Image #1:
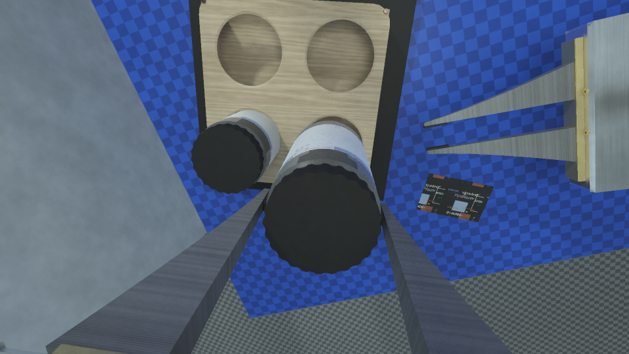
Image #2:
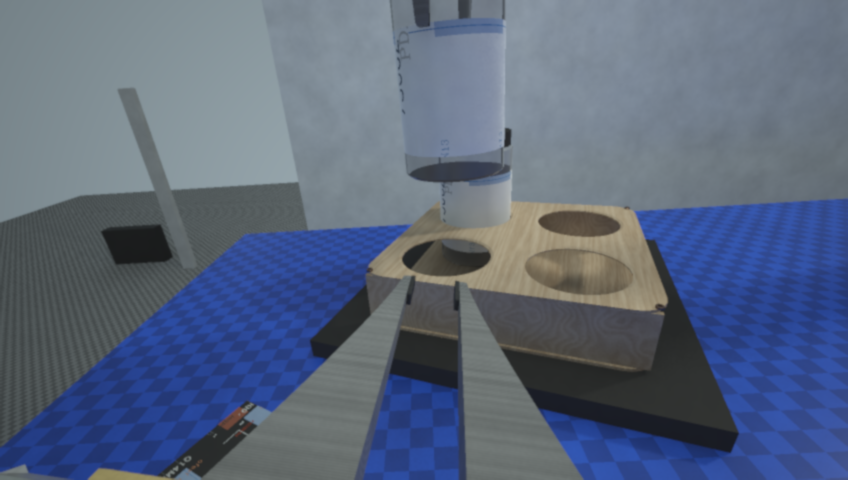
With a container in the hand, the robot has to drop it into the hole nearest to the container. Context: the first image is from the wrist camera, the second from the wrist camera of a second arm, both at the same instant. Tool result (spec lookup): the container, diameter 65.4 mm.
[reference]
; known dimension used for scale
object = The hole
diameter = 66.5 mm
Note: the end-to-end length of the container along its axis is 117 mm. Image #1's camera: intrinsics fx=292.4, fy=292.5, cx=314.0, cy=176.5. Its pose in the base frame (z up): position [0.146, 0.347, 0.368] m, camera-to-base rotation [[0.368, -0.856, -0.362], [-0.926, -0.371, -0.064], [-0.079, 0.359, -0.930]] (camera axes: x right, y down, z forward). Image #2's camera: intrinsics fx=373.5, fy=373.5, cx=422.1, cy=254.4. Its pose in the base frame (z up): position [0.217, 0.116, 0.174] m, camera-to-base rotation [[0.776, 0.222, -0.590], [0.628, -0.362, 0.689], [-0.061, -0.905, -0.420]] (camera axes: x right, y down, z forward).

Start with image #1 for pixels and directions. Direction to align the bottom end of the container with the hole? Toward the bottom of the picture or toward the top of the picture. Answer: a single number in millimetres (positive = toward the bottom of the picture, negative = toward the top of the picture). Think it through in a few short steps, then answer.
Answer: Leading end at [327, 156], hole at [332, 146]
Gap along the axis ≈ 62.0 mm
Pushed straight in, it lands at [330, 140]
Its miss has a component of 6.8 px toward the top of the picture
Scale that way ≈ 0.89 px/mm
Offset = 6.8 / 0.89 = 7.6 mm
So: 7.6
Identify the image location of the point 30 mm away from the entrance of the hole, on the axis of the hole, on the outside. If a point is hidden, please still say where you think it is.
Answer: [331, 154]
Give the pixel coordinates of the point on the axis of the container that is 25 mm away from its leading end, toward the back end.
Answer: [327, 166]
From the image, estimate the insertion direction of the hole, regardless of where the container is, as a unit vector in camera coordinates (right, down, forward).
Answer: [0.08, -0.36, 0.93]
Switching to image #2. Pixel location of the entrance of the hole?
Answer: [445, 254]
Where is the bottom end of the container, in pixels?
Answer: [454, 170]
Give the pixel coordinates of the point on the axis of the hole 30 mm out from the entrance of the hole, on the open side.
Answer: [444, 216]
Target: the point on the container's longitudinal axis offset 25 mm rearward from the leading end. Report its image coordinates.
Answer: [452, 132]
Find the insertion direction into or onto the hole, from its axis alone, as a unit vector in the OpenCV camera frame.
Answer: [0.06, 0.91, 0.42]
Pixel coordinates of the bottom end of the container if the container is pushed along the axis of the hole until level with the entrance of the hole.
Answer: [456, 253]
